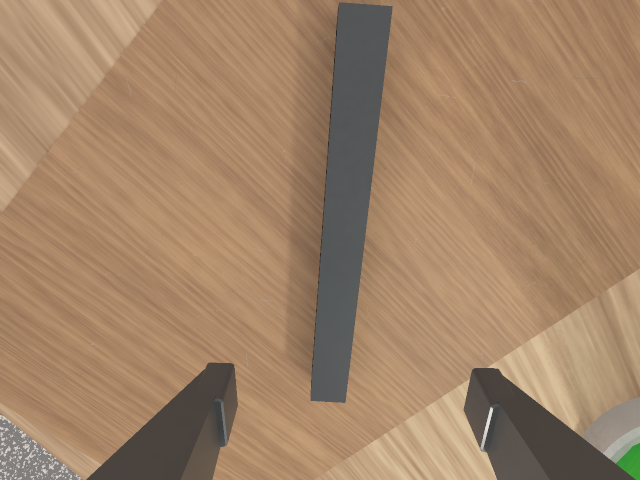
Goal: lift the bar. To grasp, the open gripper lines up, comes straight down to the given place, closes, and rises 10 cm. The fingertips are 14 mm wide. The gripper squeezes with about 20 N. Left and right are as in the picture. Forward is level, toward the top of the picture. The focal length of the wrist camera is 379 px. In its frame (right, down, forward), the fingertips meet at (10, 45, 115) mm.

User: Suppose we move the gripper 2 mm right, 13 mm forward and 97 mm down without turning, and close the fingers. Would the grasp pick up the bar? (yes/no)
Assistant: yes

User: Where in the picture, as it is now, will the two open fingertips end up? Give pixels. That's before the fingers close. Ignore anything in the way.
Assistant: (277, 231) and (410, 233)

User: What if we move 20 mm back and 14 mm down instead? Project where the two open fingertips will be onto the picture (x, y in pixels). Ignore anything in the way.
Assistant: (249, 400) and (444, 404)

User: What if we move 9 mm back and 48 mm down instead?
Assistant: (262, 319) and (424, 322)

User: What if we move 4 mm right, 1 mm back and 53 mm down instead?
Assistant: (271, 297) and (432, 300)

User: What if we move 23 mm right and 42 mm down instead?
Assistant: (314, 310) and (487, 313)
